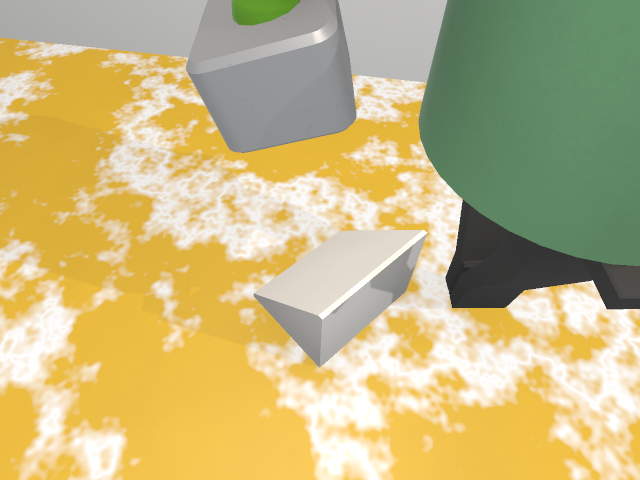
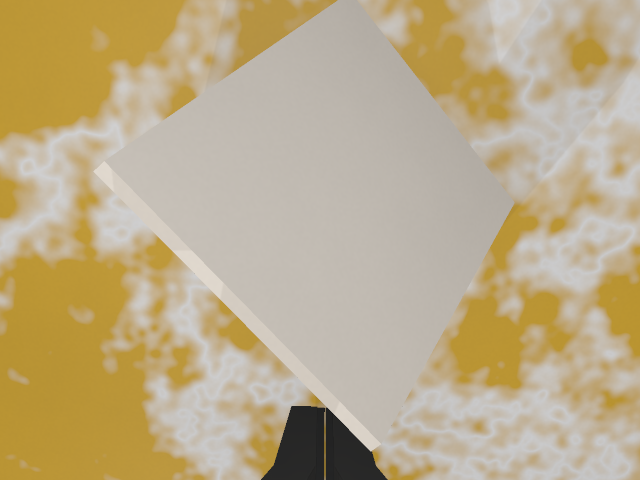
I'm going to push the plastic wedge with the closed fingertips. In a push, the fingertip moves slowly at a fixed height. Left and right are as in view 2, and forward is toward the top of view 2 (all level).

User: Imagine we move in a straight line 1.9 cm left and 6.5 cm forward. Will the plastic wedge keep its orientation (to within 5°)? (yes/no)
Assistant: no

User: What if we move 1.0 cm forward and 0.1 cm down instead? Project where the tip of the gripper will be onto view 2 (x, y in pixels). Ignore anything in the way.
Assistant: (325, 410)
